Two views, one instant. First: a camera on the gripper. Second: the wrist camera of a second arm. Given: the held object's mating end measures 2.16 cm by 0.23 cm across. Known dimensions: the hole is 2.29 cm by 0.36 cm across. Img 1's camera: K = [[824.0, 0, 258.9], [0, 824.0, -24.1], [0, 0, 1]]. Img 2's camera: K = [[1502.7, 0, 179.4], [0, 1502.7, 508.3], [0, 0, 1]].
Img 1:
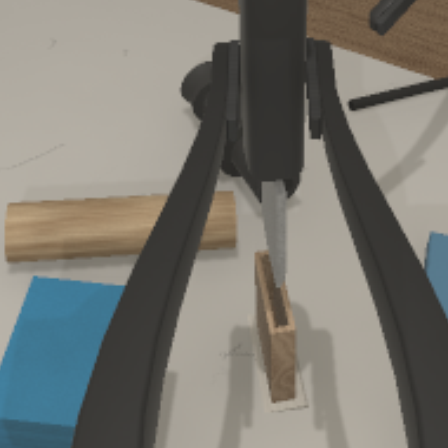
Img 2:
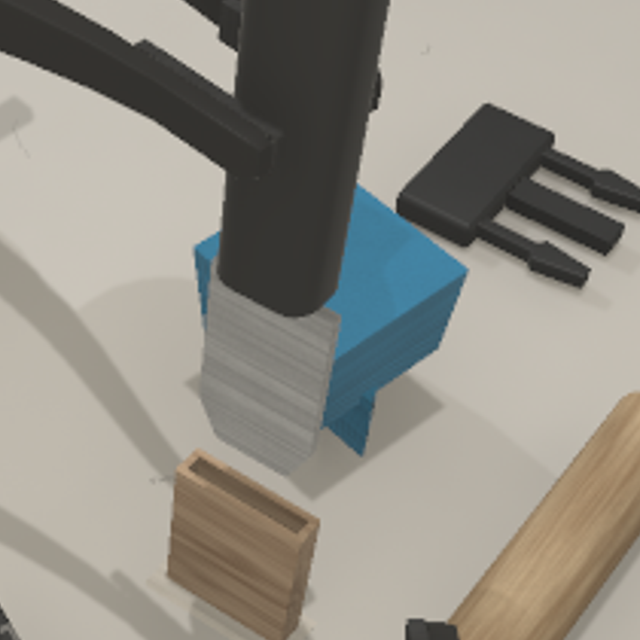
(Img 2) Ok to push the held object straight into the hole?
Yes. It's lined up and straight, so slide it straight in.
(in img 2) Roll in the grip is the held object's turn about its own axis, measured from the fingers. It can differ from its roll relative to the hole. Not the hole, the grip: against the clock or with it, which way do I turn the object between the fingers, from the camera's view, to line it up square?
with
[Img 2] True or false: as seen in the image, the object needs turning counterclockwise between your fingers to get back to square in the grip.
False
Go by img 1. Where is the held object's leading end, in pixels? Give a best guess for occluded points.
(273,265)
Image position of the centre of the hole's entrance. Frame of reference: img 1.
(274,289)
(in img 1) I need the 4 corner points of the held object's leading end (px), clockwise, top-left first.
(266,244), (270,243), (280,287), (276,287)
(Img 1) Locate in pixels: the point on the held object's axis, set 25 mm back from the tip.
(273,197)
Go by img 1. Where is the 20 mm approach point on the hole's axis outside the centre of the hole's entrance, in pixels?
(273,238)
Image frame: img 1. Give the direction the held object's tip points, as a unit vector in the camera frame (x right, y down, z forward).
[0.01, 0.85, 0.53]
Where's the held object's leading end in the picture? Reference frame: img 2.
(252,455)
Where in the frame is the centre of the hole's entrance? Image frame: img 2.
(247,494)
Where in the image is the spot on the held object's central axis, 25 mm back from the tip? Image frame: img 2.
(267,348)
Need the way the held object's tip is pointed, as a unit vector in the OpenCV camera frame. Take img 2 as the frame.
[-0.05, 0.63, 0.78]
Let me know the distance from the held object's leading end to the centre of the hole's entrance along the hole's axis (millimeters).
10
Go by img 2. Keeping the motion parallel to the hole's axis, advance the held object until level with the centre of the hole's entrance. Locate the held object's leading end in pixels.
(246,494)
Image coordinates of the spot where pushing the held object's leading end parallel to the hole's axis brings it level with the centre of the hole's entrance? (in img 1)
(273,289)
